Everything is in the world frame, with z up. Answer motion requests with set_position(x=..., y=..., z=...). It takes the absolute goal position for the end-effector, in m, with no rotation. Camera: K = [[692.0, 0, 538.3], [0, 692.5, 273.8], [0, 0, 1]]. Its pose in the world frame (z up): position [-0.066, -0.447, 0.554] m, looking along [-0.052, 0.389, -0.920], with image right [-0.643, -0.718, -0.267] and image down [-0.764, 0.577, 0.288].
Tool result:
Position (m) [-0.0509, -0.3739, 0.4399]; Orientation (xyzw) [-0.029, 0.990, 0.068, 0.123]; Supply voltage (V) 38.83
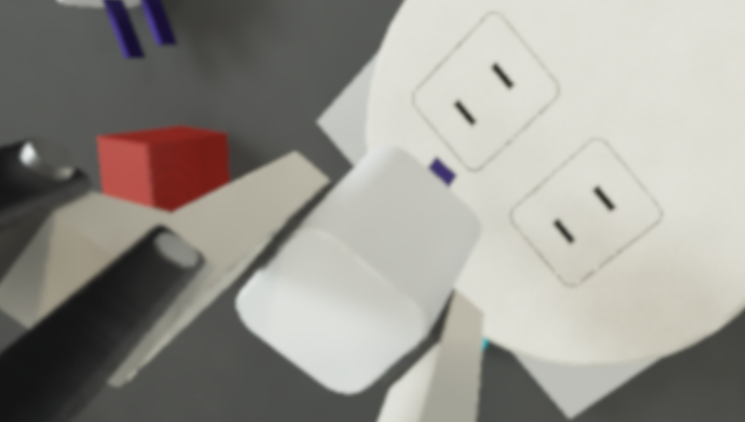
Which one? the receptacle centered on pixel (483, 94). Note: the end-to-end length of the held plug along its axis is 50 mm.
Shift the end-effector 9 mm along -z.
set_position(x=-0.0509, y=-0.3739, z=0.4309)
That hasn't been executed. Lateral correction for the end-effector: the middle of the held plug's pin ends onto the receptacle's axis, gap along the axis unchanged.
set_position(x=-0.0426, y=-0.3929, z=0.4399)
